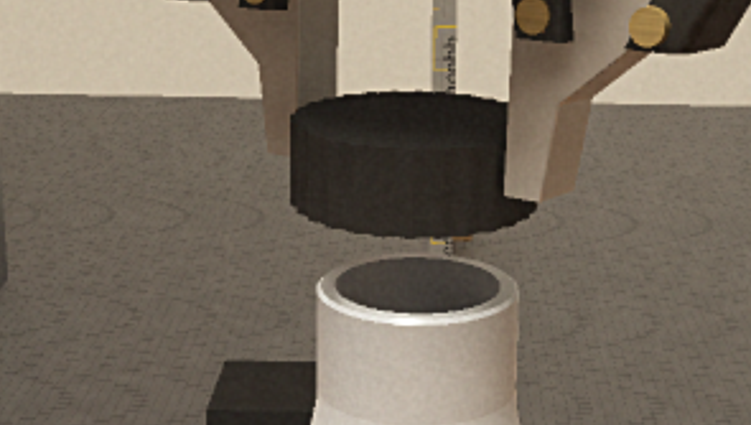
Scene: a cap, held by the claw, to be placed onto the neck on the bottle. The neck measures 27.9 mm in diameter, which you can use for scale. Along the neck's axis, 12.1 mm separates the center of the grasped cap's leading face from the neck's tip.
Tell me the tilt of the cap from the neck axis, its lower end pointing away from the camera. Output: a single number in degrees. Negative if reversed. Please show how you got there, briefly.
If it were straight, the cap would be seen about 73° from end-on
It's seen about 73° from end-on
Its tail end leans 73 - 73 = 0°
So: 0
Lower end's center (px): [414, 200]
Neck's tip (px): [417, 284]
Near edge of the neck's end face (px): [417, 319]
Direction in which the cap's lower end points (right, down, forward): [-0.02, 0.97, 0.26]
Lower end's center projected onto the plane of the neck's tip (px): [413, 284]
